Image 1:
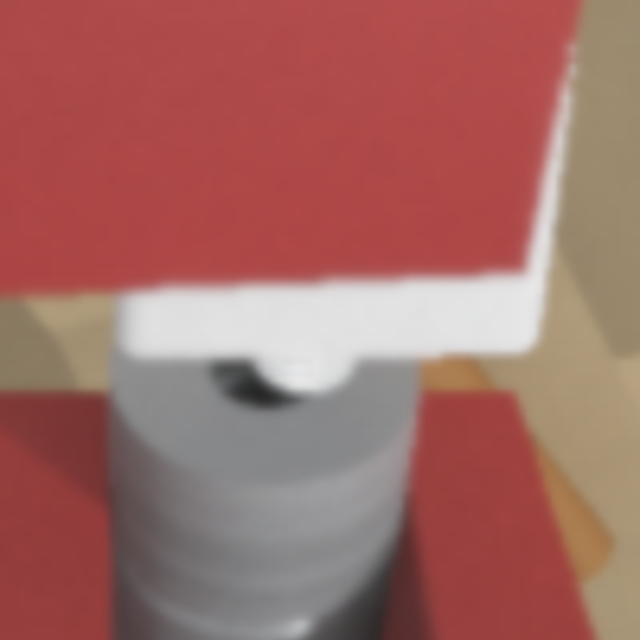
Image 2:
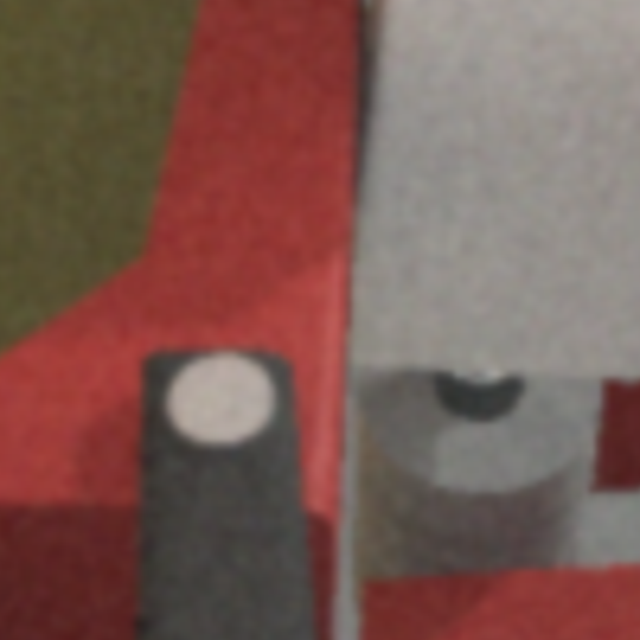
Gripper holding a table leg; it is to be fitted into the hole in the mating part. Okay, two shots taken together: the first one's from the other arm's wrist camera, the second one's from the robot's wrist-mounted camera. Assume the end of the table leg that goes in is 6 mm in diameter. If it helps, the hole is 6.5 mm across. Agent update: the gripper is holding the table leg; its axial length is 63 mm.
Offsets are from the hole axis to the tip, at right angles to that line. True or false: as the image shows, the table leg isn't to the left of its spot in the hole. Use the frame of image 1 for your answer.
True
